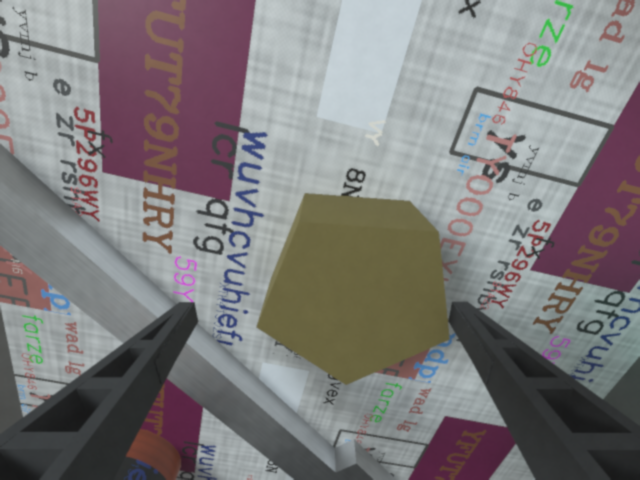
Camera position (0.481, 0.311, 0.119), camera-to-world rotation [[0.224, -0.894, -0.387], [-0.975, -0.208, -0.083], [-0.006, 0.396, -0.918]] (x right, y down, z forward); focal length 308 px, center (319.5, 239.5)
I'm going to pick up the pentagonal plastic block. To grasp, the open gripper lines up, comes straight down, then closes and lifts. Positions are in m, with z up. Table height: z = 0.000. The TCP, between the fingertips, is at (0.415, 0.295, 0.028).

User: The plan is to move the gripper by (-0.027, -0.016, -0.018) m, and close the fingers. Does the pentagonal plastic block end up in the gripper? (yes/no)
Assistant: no

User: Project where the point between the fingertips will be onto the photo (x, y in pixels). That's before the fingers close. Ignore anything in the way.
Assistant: (343, 341)

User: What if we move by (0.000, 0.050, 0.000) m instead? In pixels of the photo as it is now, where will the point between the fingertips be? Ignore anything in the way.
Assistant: (181, 284)

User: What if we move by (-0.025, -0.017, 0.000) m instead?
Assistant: (349, 370)

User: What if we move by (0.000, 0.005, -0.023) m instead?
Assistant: (310, 276)
